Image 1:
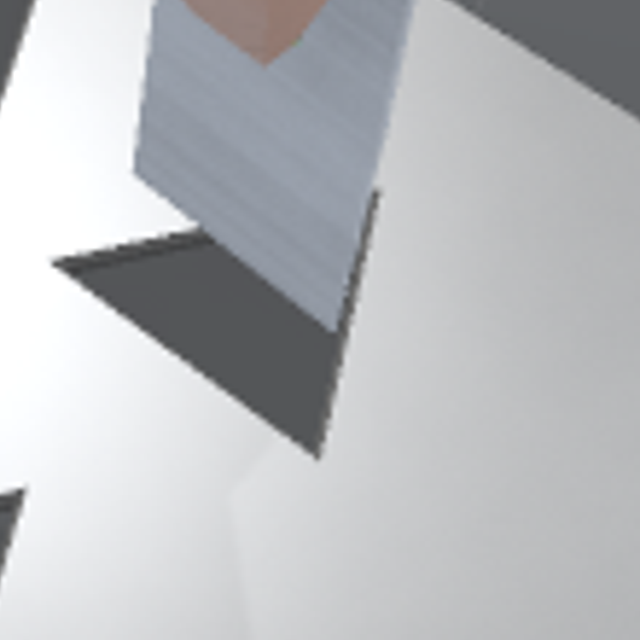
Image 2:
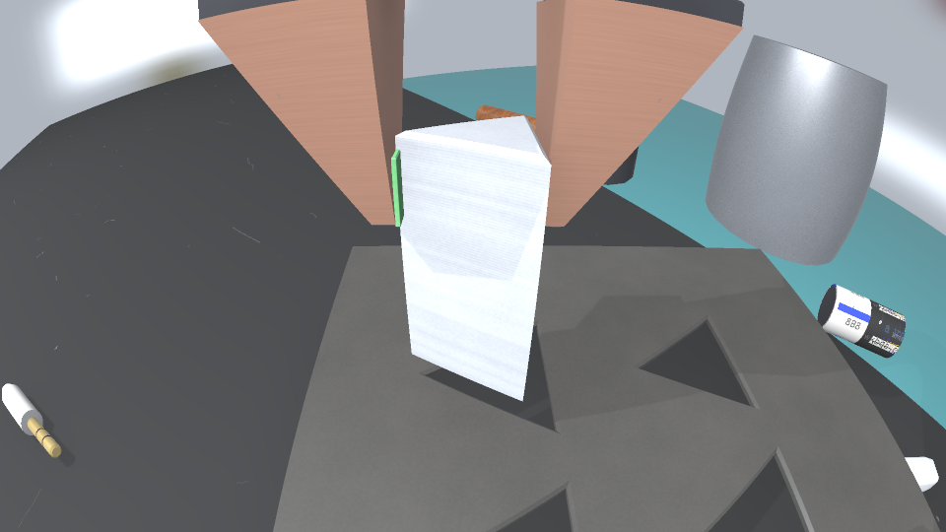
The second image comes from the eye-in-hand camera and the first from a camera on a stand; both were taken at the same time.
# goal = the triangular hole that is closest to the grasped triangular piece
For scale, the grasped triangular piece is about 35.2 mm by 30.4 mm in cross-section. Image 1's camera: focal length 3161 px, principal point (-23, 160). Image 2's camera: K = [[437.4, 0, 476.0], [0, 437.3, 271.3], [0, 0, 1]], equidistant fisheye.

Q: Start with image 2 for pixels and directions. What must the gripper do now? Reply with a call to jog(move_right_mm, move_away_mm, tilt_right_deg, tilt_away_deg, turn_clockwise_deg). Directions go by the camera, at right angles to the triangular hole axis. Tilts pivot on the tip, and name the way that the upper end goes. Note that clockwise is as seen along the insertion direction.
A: jog(7.6, 2.5, 0, -3, -1)
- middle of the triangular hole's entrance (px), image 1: (249, 300)
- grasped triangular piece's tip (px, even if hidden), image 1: (284, 216)
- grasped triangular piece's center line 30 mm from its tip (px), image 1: (312, 63)
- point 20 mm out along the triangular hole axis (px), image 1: (259, 198)
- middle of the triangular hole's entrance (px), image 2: (506, 372)
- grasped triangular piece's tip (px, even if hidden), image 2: (482, 357)
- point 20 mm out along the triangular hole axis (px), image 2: (511, 325)
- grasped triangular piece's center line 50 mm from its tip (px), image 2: (487, 196)
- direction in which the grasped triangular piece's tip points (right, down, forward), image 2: [-0.02, 0.83, 0.55]
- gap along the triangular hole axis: 8.8 mm
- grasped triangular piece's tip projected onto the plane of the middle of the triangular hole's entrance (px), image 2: (481, 376)
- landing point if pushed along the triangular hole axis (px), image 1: (279, 260)
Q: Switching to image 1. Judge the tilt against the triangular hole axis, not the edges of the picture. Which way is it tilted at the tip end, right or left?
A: left
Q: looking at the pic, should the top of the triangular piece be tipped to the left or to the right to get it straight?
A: left
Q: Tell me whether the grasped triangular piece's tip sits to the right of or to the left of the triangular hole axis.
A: right
